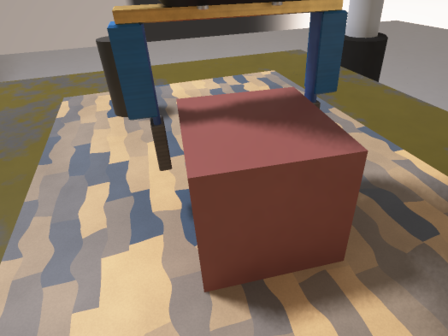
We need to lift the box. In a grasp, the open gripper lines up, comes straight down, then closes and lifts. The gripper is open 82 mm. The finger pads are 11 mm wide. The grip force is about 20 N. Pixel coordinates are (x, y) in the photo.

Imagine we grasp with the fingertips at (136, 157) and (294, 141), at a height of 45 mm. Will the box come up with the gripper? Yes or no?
No
